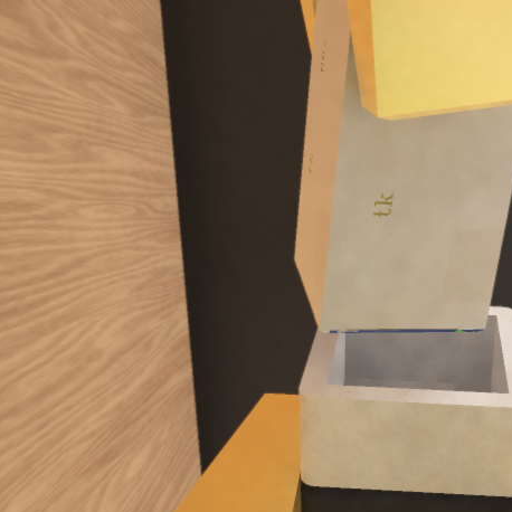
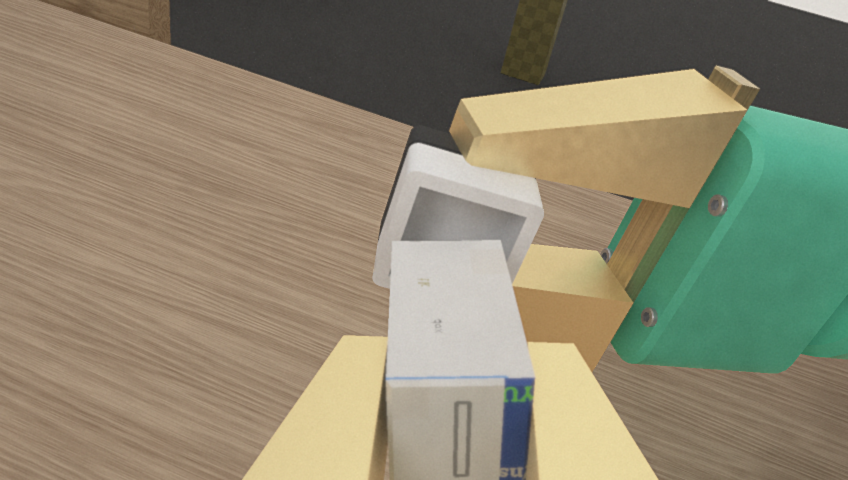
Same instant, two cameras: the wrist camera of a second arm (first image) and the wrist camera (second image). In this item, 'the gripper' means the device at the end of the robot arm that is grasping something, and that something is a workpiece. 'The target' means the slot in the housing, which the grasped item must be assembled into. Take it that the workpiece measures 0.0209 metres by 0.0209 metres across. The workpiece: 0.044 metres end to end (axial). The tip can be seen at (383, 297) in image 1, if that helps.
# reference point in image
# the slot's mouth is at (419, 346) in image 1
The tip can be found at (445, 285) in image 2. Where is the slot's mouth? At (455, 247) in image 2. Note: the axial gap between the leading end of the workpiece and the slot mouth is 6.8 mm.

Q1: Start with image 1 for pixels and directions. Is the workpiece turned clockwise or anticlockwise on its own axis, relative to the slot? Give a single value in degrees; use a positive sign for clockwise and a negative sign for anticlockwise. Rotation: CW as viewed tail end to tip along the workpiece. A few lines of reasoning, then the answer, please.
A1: Across its tip, its midline runs from (310, 297) to (452, 297)
Matched to the slot, that would run from (310, 287) to (456, 307)
So it's rolled about 18° anticlockwise
So: -18

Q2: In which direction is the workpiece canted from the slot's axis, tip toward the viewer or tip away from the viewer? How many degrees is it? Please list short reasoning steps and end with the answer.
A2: If it were straight, the workpiece would be seen about 66° from end-on
It's seen about 65° from end-on
Its tail end leans 66 - 65 = 1° toward the viewer, so its tip points away from the viewer
So: away, 1°

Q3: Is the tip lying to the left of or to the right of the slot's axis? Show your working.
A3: Tip at (383, 297), slot at (419, 346)
Gap along the axis ≈ 6.8 mm
Pushed straight in, it lands at (382, 343)
Its miss has a component of 37.0 px to the left
Scale that way ≈ 7.4 px/mm
Offset = 37.0 / 7.4 = 5.0 mm
So: left

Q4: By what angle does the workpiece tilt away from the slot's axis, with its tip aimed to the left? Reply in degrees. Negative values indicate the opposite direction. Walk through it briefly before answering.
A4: Tip at (383, 297)
20 mm back along its center line: (403, 150)
If it were straight, that would be at (387, 148)
The difference has a component of 16.0 px to the right
At about 8.15 px/mm, that's 16.0 / 8.15 = 2.0 mm
Its tail end leans asin(2.0 / 20) = 6° that way, so its tip points to the left
So: 6

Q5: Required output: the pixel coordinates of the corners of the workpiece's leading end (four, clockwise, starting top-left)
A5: (299, 266), (431, 268), (476, 331), (323, 333)

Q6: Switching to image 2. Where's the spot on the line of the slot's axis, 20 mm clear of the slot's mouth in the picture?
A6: (456, 307)

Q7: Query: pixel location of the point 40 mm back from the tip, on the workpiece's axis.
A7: (458, 421)

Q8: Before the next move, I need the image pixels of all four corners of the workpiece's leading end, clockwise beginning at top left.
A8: (396, 242), (496, 241), (492, 325), (398, 326)

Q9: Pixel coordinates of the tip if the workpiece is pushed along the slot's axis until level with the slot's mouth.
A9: (445, 266)
